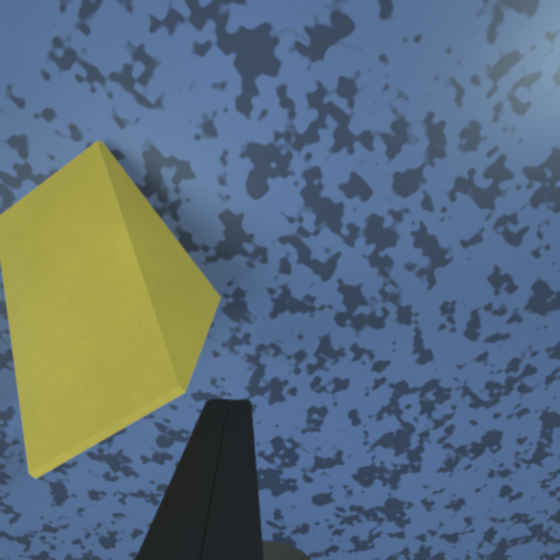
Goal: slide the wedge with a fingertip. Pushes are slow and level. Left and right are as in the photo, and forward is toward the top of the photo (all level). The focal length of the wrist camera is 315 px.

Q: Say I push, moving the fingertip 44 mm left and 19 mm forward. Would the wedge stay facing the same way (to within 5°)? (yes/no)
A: no

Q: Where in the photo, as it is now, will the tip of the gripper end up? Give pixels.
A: [65, 350]
